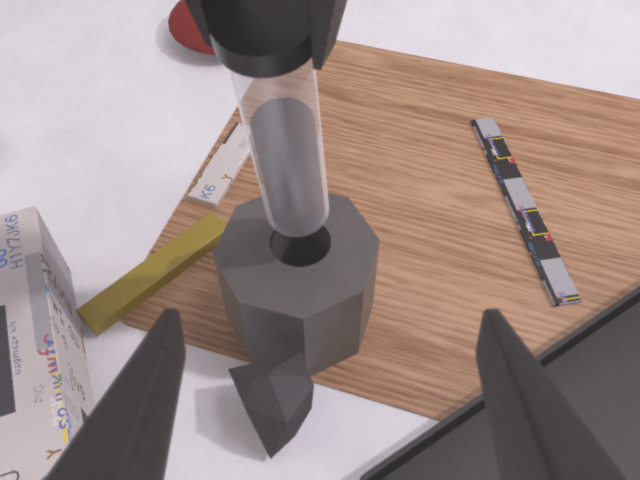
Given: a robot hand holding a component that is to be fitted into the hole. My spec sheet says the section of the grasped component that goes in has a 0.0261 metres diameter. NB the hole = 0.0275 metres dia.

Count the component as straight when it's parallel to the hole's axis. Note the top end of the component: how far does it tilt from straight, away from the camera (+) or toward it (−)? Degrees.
-8.6°
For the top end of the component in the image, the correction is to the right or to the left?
right
